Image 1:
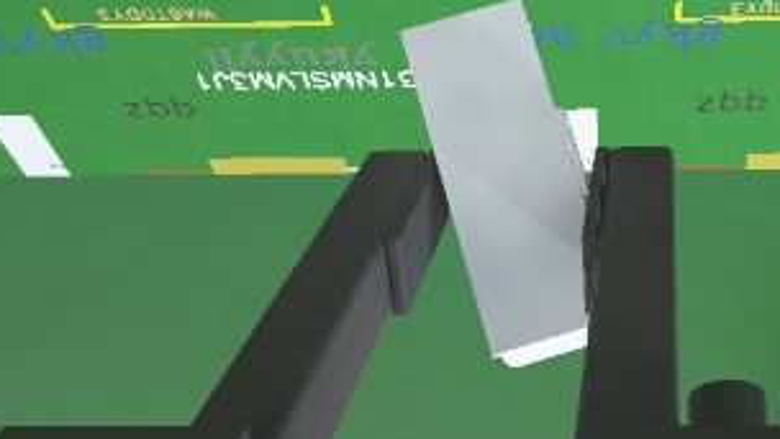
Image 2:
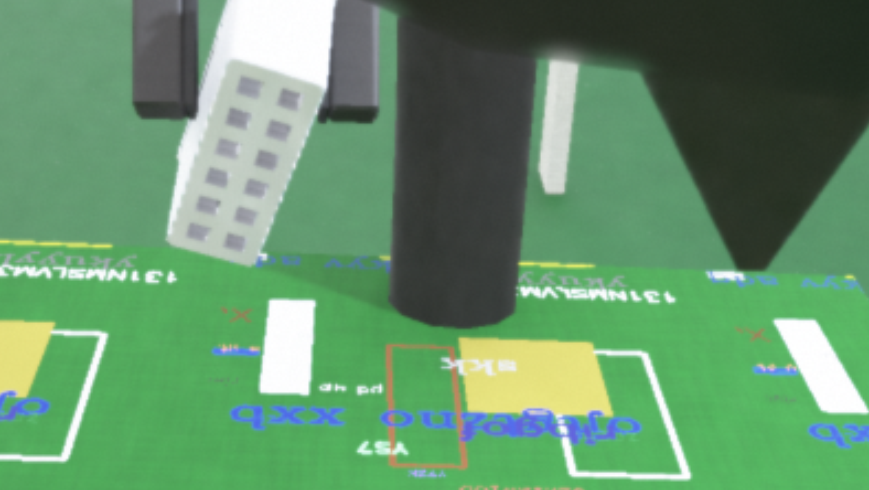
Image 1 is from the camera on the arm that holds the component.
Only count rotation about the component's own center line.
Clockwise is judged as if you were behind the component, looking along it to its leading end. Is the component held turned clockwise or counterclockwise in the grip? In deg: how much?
counterclockwise, 17°
